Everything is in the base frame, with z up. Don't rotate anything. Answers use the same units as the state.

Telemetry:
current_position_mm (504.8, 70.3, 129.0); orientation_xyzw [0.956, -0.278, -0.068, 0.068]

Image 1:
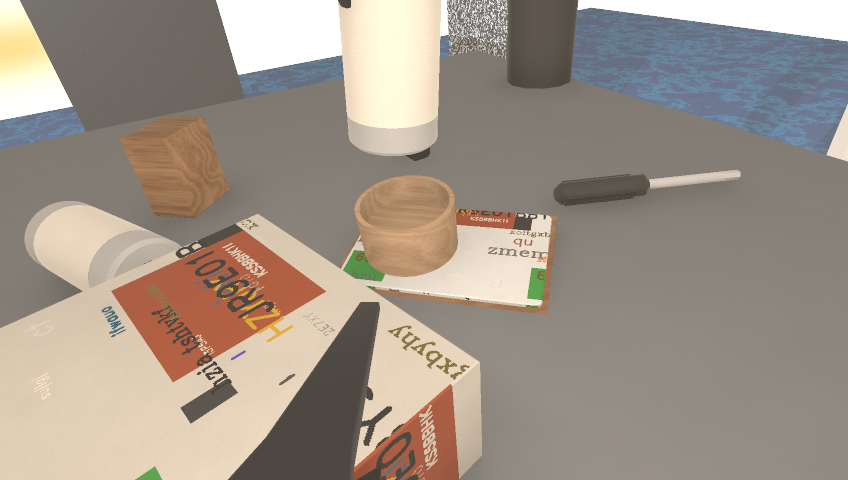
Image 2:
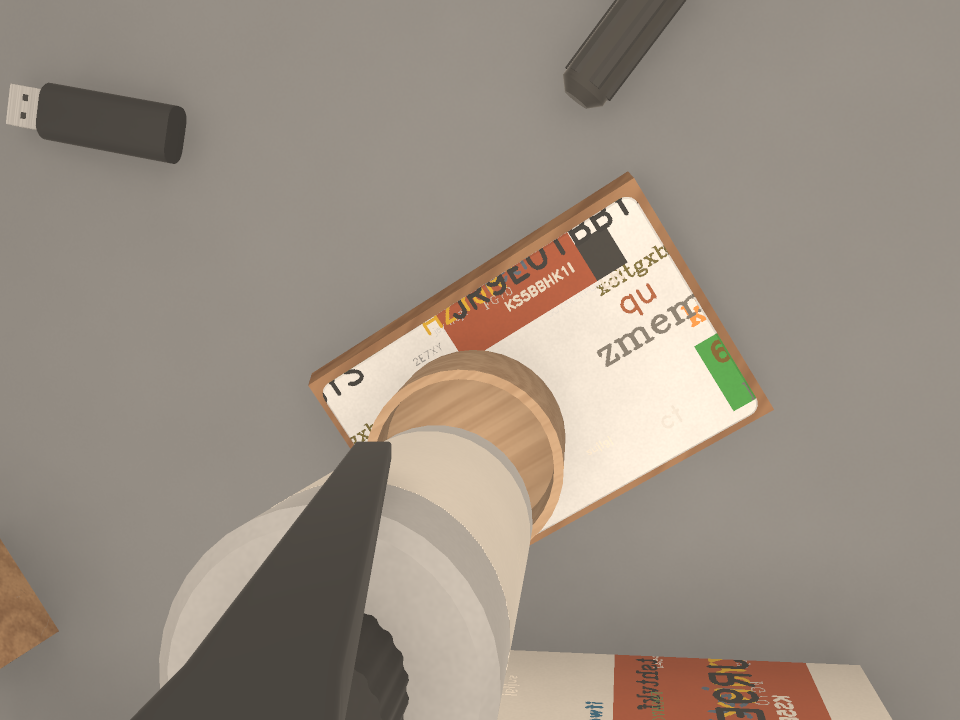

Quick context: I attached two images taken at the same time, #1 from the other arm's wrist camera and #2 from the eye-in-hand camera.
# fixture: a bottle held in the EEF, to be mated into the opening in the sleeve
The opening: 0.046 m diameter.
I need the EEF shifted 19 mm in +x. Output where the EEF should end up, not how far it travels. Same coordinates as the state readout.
(523.8, 70.3, 129.0)
